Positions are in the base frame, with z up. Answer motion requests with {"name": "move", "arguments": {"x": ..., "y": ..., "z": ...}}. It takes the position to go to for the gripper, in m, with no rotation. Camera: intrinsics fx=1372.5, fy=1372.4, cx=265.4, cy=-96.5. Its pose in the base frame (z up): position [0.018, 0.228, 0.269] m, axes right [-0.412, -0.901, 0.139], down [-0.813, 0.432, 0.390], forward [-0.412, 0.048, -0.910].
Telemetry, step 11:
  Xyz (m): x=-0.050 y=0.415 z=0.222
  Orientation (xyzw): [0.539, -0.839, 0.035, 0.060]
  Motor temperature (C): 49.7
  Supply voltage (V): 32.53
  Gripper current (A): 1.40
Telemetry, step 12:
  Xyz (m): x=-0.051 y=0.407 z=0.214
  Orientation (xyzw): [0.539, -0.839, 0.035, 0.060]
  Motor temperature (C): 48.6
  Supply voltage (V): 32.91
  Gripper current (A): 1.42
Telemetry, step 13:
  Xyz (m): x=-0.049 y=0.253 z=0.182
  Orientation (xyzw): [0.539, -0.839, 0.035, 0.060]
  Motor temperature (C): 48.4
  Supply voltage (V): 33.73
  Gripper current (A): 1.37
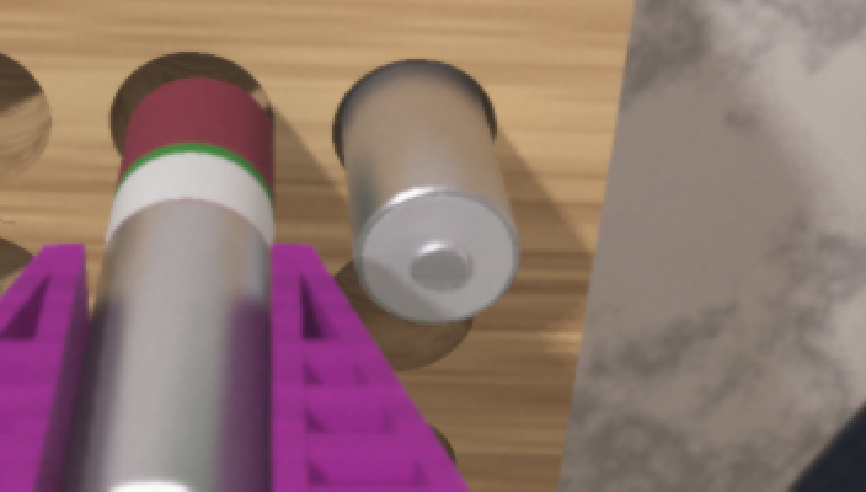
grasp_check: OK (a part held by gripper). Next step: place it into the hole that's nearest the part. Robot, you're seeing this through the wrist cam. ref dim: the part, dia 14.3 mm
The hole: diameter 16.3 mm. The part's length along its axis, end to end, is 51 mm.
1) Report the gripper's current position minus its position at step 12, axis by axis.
x=0.002 y=-0.154 z=-0.032
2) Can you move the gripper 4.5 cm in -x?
{"name": "move", "arguments": {"x": -0.094, "y": 0.253, "z": 0.182}}
